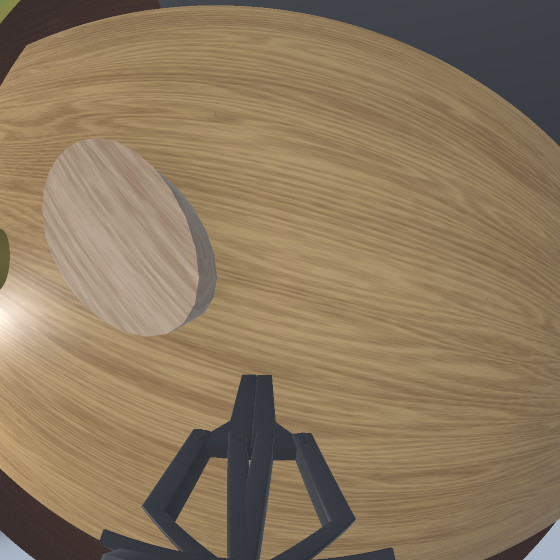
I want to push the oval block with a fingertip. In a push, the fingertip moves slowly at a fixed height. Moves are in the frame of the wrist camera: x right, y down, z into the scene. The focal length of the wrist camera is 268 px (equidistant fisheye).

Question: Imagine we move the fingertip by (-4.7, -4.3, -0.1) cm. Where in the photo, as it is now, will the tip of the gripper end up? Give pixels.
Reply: (165, 297)

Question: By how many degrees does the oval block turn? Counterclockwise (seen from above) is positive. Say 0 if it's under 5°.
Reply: 0
